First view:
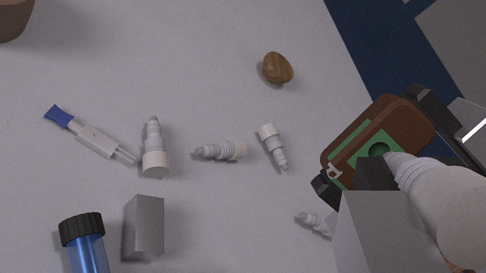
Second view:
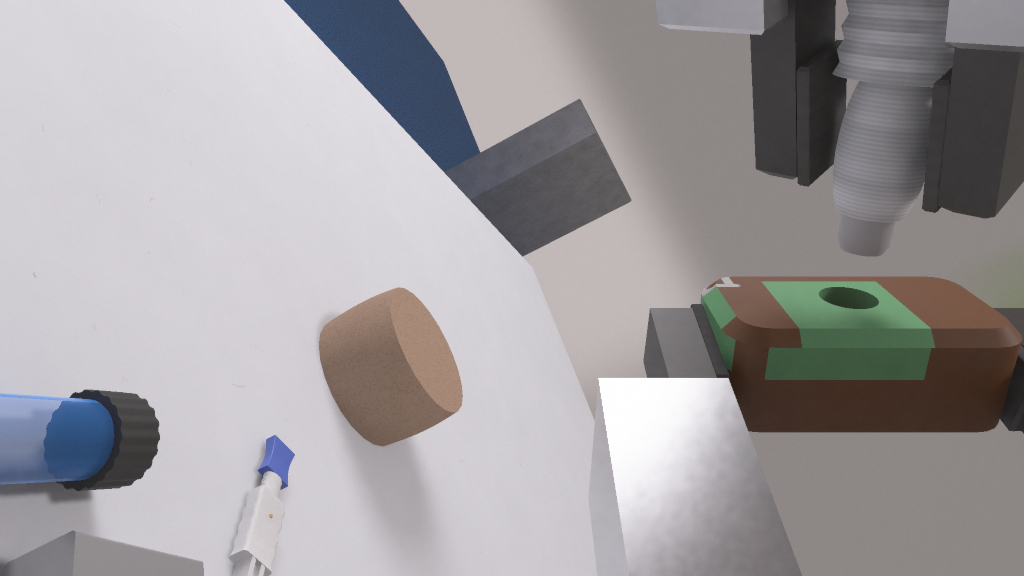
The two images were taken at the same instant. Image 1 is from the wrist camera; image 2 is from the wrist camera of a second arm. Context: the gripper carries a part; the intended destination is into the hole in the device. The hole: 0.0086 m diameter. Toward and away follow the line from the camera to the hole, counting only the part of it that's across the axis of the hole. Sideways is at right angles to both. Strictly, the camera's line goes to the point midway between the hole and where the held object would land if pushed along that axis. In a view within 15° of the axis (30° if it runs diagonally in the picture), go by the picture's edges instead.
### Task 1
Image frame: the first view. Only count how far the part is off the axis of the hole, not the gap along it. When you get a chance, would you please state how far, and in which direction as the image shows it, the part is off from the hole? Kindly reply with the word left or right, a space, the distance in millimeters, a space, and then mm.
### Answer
right 0.8 mm
